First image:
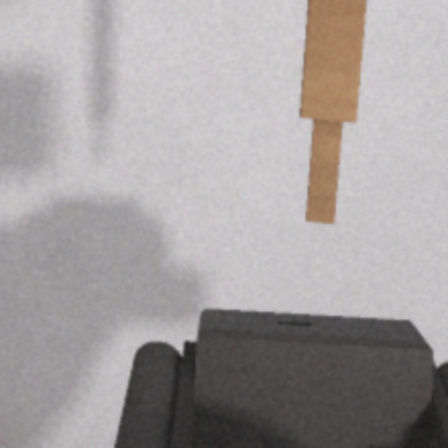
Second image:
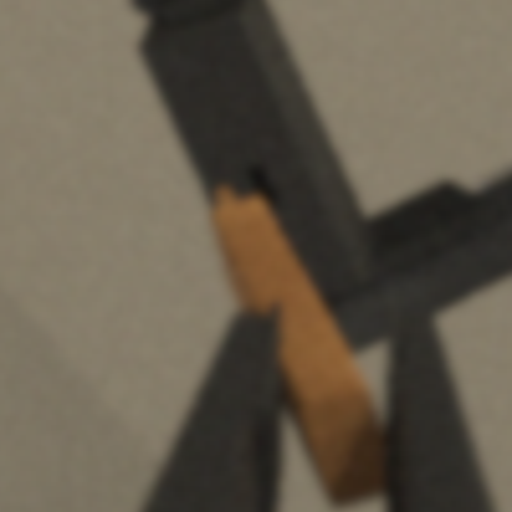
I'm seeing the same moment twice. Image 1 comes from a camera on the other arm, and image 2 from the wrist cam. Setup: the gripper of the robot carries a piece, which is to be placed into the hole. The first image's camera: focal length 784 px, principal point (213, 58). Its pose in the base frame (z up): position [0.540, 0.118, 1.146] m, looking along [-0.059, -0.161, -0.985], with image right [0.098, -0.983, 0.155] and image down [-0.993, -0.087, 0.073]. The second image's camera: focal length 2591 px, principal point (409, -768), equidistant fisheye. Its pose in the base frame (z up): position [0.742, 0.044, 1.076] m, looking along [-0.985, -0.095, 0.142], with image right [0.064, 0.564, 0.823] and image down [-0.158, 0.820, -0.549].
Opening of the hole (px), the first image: (295, 323)
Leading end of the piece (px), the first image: (320, 221)
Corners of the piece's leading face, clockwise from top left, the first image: (305, 218), (334, 221), (334, 225), (305, 221)
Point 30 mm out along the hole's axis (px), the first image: (305, 97)
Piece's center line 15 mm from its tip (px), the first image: (328, 113)
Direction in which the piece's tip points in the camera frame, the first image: [-0.05, 0.99, 0.16]
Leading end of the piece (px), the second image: (227, 208)
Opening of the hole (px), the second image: (262, 187)
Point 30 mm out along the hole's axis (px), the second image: (241, 290)
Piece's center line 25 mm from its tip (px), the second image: (260, 273)
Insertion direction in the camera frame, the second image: [0.00, 0.07, 1.00]
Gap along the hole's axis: 13.4 mm
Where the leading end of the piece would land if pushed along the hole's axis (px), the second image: (237, 166)
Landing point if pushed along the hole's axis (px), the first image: (315, 321)

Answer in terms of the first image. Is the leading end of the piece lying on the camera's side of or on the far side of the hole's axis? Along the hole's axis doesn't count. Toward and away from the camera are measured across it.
Far side

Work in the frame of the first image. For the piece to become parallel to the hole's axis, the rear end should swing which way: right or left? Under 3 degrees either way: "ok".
ok

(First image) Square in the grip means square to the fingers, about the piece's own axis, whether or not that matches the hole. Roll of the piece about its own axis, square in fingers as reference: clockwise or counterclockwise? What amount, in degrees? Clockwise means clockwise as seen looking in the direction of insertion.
Can't tell exactly from this view: somewhere between 9 degrees counterclockwise and 38 degrees counterclockwise. I'd look again from closer, or from another side.

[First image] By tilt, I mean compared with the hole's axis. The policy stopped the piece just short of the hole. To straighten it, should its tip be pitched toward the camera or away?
Its tip should be pitched toward the camera.

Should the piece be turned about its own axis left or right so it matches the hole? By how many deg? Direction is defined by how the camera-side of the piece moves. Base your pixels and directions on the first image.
Hard to tell from this view: somewhere between 1 degree right and 30 degrees right. A closer look or another angle would help.

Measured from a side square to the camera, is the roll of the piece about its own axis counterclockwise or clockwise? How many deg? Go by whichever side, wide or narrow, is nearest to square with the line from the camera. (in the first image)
Can't tell exactly from this view: somewhere between 27 degrees clockwise and 6 degrees counterclockwise. A closer look or another angle would help.

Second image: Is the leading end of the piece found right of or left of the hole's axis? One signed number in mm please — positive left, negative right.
2.7
